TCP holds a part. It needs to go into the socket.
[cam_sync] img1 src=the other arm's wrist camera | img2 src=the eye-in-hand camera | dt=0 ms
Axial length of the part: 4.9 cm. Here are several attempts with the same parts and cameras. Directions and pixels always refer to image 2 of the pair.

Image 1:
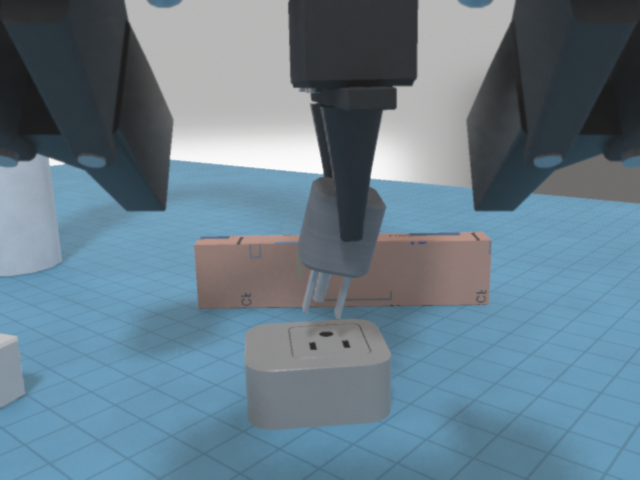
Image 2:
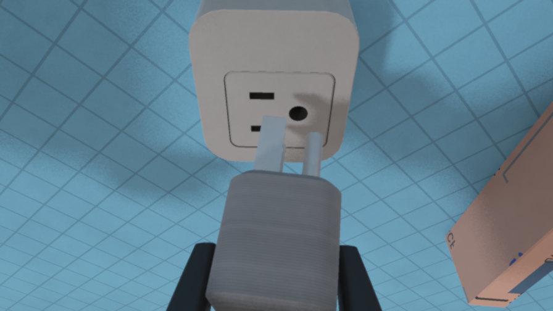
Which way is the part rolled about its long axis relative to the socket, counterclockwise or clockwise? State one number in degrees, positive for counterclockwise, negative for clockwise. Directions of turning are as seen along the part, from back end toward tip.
0

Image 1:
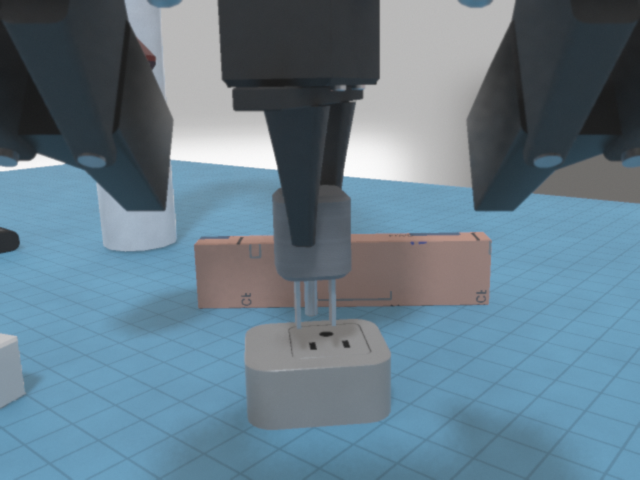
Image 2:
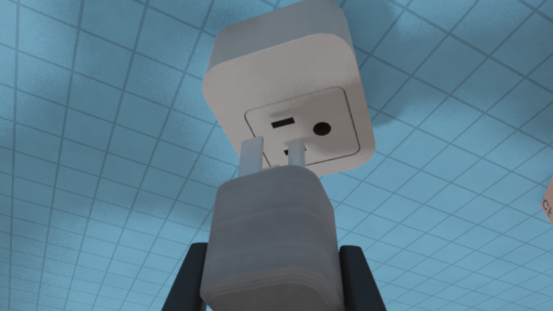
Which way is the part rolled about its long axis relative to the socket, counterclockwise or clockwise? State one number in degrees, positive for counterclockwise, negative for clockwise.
3
